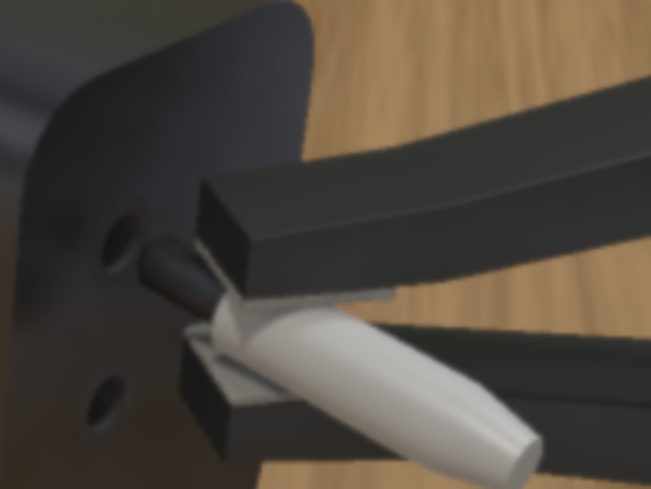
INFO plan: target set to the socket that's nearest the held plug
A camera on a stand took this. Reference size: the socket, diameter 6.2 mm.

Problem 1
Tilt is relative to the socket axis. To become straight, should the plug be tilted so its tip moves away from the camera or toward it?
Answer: It should be tilted so its tip moves away from the camera.
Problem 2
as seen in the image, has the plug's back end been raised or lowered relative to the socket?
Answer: it's been lowered.
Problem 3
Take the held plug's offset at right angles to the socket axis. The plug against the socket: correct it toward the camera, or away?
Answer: away
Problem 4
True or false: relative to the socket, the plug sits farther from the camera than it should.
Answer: False
